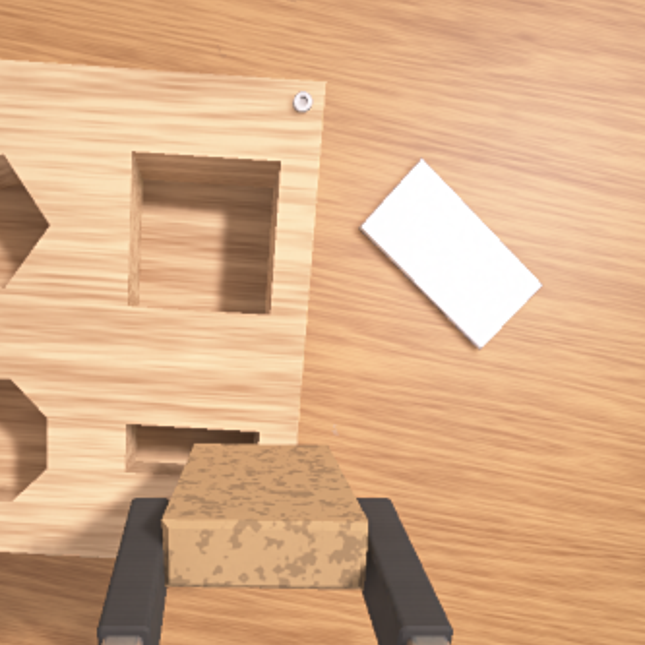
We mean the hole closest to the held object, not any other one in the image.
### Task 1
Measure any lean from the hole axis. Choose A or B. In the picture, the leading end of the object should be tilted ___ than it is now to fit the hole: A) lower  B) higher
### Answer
A
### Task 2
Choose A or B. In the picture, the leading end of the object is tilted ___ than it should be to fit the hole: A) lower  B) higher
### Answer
B
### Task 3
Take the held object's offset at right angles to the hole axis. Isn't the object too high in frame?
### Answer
No
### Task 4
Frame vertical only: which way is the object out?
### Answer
Toward the bottom
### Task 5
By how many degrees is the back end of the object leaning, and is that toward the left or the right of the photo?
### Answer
3°, toward the left.
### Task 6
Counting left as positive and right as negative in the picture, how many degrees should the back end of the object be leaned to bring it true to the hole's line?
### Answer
-3°
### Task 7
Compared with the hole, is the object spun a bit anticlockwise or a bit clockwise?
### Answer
anticlockwise
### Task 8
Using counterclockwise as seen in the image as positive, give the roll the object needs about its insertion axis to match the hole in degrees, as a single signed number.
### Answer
-3
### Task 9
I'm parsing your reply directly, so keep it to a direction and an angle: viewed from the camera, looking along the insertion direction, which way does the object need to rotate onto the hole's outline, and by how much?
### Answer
clockwise 3°
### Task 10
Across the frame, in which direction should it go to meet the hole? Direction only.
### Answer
left
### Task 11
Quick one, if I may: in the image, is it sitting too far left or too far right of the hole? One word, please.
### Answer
right
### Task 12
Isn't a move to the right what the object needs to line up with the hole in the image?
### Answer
No
